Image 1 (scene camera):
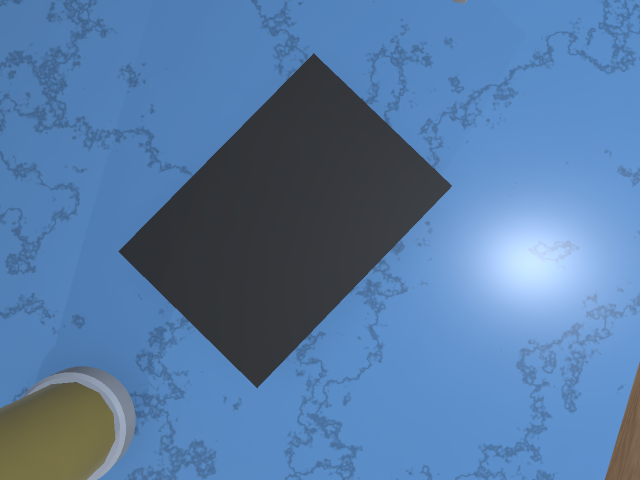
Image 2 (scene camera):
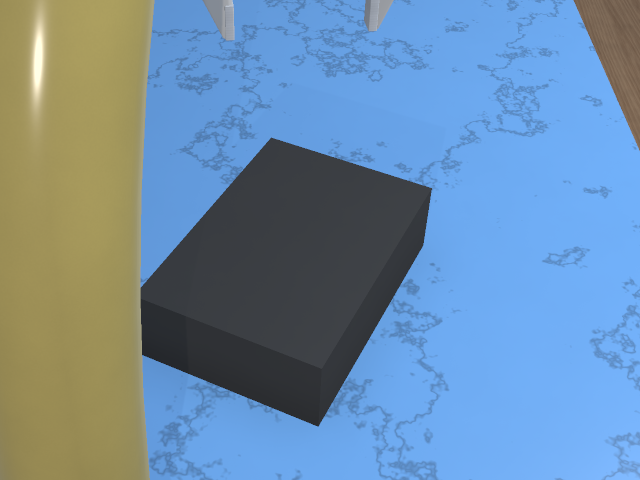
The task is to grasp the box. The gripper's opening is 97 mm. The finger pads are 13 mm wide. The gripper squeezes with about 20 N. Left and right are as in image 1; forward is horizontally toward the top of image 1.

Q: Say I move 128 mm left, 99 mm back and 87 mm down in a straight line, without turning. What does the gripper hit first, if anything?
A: Nothing
